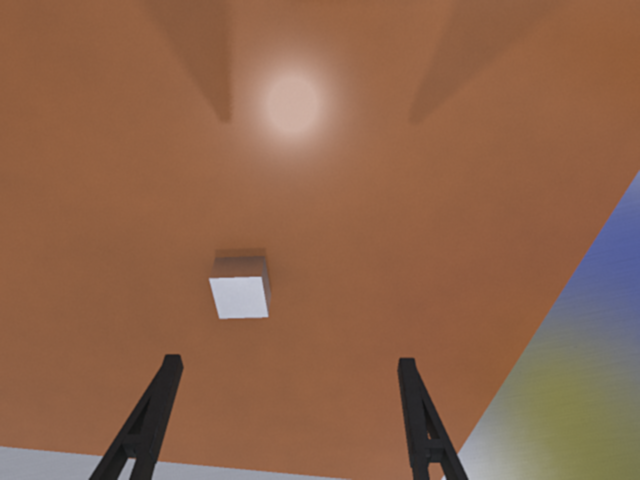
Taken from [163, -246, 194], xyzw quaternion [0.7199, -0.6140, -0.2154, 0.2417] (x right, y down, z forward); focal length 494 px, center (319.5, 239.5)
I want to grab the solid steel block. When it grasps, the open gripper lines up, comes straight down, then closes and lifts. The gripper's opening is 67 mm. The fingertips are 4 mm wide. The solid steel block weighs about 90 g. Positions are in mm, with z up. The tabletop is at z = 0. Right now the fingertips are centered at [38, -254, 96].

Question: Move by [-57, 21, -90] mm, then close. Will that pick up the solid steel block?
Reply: Yes

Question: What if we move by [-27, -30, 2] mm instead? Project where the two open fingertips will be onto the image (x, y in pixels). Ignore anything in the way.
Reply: [268, 423] and [462, 426]

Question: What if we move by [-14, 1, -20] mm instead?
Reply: [193, 340] and [379, 343]

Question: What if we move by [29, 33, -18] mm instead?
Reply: [83, 238] and [307, 241]

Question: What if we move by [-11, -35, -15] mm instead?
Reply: [292, 355] and [480, 357]

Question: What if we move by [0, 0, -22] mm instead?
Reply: [197, 309] and [390, 312]

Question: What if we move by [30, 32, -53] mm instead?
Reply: [125, 175] and [314, 177]

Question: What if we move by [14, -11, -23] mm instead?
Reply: [232, 282] and [433, 285]
